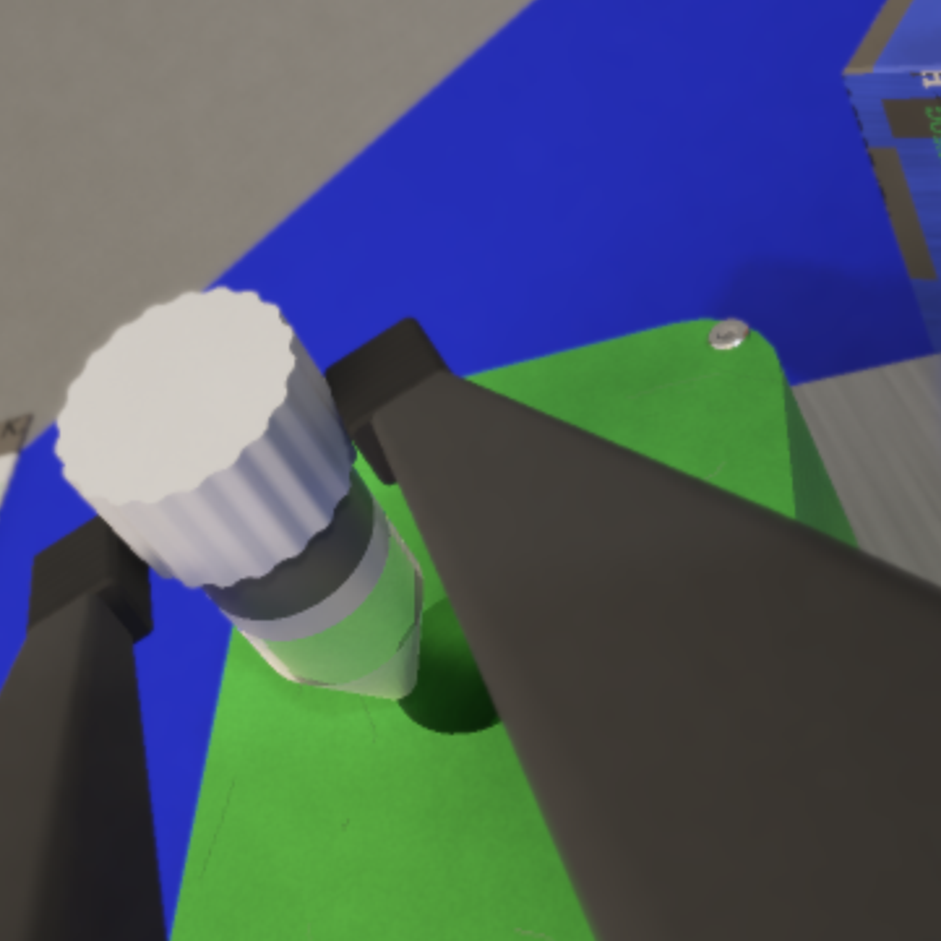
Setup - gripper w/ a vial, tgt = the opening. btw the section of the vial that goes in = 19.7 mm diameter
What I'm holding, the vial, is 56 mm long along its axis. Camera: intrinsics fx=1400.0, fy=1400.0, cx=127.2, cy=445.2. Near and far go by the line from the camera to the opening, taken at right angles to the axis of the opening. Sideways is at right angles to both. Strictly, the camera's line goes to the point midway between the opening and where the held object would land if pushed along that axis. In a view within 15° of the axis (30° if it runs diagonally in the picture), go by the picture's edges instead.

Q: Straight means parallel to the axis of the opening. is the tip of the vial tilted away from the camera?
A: yes
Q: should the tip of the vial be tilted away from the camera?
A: no
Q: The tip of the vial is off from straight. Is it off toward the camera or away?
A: away
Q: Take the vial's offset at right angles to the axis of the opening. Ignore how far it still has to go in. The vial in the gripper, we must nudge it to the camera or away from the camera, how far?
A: Away from the camera, 1.2 mm.
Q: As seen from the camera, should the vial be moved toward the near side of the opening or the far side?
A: far
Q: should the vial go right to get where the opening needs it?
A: yes
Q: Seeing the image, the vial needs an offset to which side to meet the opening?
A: The right
